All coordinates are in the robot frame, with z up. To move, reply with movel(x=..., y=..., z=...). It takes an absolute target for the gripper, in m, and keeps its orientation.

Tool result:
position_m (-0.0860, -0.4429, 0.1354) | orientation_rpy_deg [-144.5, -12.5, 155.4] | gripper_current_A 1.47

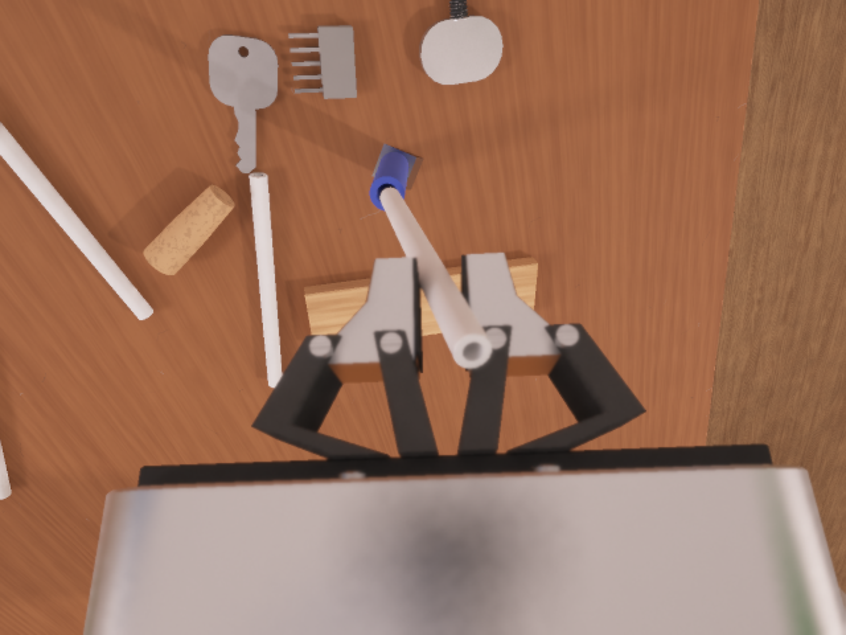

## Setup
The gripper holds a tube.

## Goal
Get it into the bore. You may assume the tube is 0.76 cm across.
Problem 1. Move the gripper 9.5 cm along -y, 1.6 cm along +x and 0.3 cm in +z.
movel(x=-0.0700, y=-0.5379, z=0.1384)
